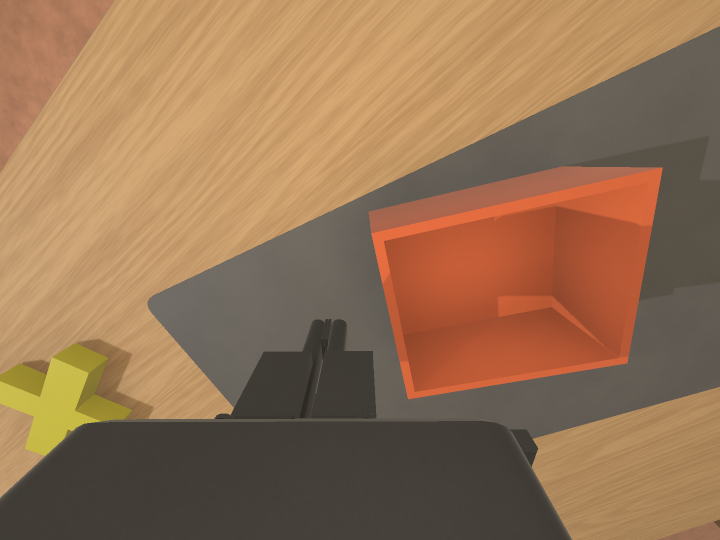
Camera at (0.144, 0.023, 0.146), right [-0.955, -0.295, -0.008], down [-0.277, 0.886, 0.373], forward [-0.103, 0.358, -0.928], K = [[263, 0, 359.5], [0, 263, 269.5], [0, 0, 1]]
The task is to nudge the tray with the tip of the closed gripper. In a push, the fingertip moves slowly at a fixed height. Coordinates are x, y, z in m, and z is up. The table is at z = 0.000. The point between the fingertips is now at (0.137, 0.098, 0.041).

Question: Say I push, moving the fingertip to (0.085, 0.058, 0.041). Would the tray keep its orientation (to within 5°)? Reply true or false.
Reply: false

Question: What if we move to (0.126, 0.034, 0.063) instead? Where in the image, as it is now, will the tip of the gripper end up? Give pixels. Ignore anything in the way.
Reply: (406, 216)
